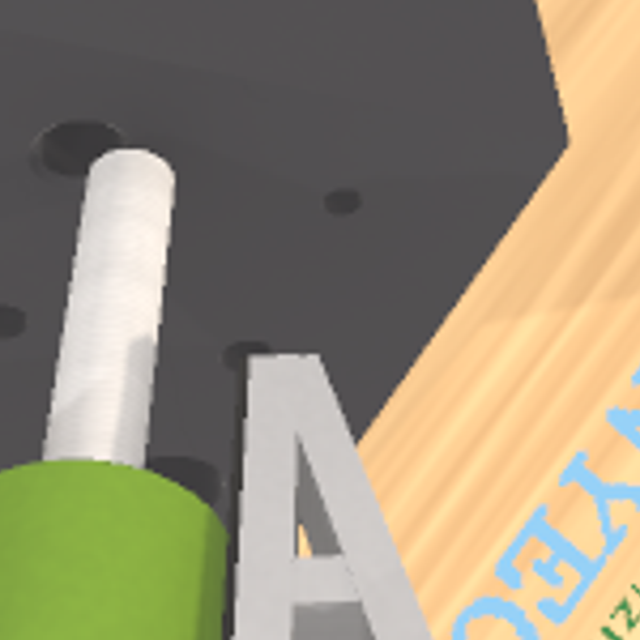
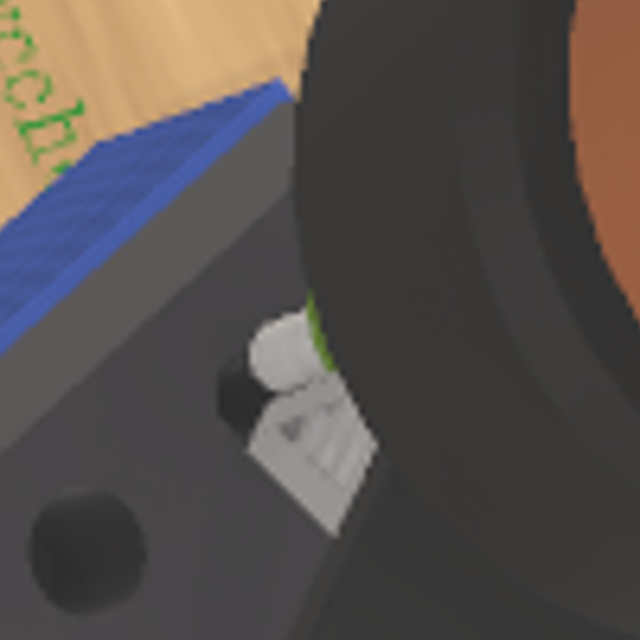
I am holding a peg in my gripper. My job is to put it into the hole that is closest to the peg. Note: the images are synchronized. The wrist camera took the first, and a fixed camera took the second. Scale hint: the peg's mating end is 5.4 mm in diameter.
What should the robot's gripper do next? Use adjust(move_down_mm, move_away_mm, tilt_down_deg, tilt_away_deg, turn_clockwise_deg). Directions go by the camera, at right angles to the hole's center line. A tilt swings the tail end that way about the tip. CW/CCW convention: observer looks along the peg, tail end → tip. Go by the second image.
adjust(2.3, -2.0, 1, 10, 0)
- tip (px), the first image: (131, 180)
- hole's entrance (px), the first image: (81, 156)
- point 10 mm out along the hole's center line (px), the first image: (82, 280)
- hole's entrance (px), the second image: (253, 398)
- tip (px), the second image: (284, 356)
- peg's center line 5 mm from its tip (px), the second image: (305, 349)
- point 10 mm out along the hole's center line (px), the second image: (317, 380)
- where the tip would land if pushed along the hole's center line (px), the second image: (268, 361)
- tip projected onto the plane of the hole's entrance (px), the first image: (130, 151)
